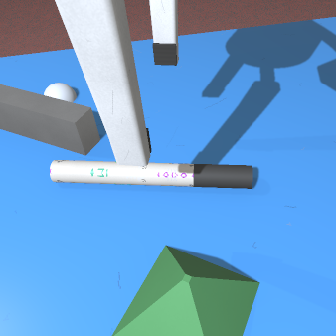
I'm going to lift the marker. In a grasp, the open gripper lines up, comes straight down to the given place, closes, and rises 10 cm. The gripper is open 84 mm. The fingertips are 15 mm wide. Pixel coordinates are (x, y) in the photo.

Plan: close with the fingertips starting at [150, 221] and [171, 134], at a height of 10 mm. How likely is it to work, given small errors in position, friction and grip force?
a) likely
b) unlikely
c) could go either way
c
